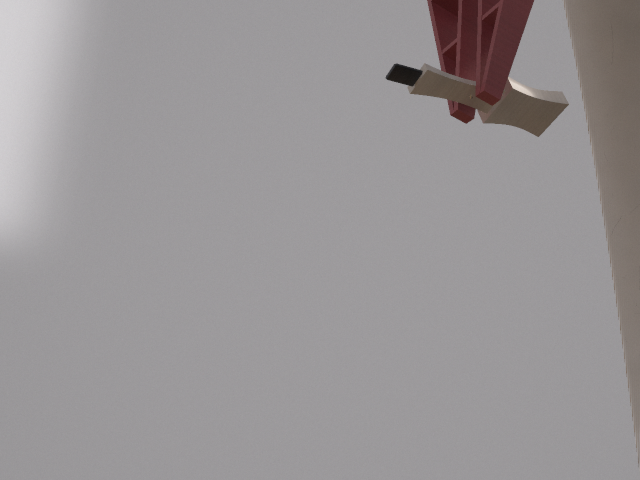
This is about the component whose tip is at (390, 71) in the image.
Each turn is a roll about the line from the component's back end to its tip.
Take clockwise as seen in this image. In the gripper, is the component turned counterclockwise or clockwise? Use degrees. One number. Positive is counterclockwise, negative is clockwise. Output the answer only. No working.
17
